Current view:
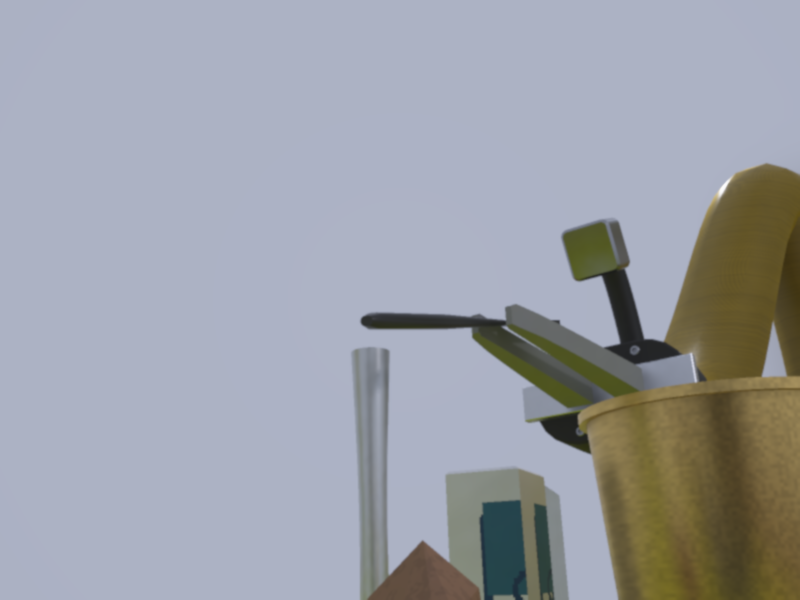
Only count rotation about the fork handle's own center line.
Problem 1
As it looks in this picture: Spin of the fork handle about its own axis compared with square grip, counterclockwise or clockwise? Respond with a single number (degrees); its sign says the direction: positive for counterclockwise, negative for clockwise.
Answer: -10
